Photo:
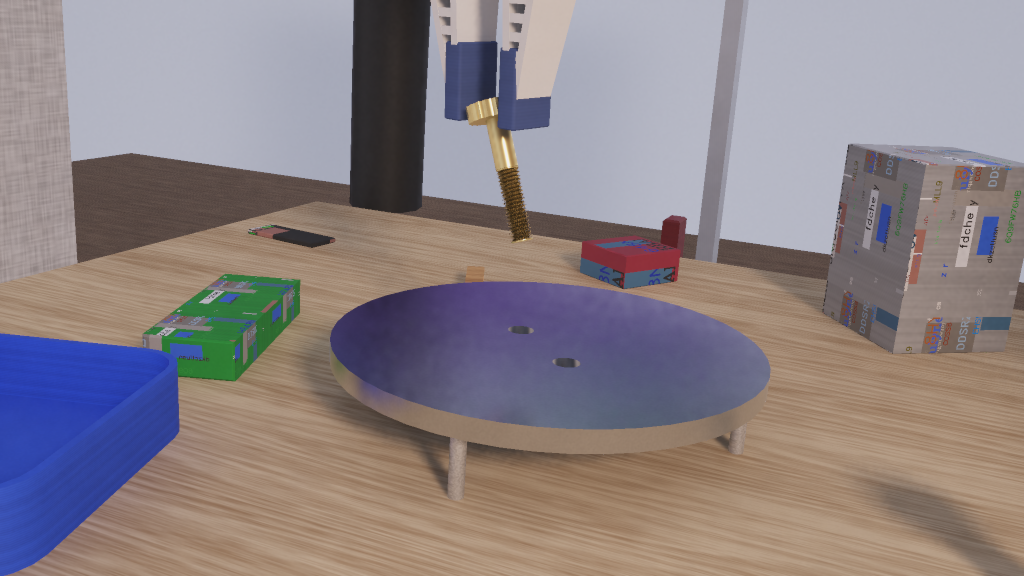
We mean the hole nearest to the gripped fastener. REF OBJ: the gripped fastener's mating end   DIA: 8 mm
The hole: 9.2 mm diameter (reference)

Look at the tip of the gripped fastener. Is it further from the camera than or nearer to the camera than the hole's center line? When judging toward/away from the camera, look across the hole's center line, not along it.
nearer

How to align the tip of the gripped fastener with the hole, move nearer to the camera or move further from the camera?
further

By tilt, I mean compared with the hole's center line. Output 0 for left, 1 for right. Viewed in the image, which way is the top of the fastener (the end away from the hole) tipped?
0

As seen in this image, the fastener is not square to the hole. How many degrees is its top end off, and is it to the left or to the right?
16 degrees, to the left

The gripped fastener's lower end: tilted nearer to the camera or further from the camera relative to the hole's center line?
nearer

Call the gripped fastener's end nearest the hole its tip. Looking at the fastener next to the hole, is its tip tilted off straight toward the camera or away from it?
Its tip is tilted off toward the camera.
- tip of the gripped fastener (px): x=522, y=241
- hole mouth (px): x=521, y=329
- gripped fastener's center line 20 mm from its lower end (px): x=510, y=183
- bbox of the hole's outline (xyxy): [508, 325, 533, 334]
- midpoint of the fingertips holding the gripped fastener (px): x=496, y=122
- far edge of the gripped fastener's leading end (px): x=523, y=241
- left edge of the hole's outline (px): x=508, y=329
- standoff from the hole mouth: 34.2 mm
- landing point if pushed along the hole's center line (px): x=515, y=337
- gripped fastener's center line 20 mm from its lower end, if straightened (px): x=526, y=182
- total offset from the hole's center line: 8.6 mm
